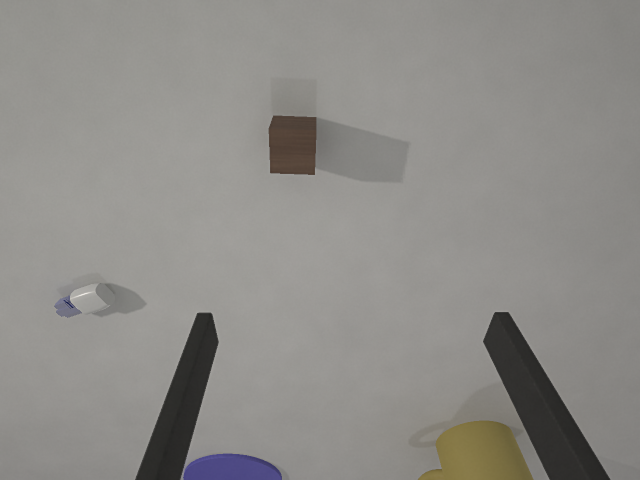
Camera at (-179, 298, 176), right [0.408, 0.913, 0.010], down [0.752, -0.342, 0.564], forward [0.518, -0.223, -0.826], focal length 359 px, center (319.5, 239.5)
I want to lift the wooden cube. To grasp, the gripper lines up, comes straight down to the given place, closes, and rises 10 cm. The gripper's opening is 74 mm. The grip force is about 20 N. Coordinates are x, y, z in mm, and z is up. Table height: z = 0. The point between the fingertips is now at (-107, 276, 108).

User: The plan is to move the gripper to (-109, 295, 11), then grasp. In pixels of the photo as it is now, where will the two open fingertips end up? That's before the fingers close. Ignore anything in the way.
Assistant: (293, 158) and (446, 158)

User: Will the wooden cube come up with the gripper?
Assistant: No.
